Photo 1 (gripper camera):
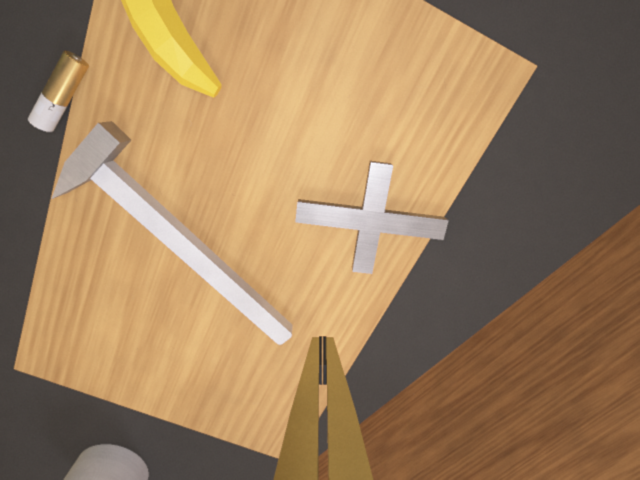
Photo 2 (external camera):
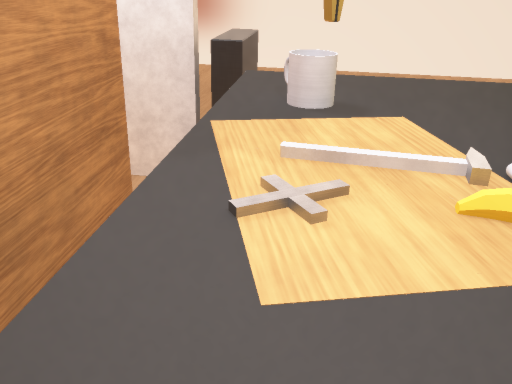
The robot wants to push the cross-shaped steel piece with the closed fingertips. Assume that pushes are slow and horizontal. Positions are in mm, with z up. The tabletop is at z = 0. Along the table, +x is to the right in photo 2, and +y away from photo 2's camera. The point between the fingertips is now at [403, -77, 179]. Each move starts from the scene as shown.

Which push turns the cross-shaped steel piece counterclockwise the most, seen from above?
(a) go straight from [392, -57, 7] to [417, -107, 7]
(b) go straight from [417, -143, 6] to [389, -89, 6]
(b)

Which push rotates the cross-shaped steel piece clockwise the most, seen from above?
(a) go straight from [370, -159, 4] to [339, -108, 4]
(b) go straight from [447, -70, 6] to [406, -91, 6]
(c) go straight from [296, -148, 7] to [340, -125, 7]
(a)

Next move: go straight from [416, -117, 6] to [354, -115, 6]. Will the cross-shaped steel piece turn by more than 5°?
Yes

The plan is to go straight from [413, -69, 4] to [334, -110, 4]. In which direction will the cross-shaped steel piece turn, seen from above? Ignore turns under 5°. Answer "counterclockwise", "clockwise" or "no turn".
counterclockwise

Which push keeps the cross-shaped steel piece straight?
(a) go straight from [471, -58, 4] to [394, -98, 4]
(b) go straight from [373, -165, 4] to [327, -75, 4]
(a)

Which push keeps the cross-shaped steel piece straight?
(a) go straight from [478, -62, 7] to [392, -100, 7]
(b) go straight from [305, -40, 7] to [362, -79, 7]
(a)
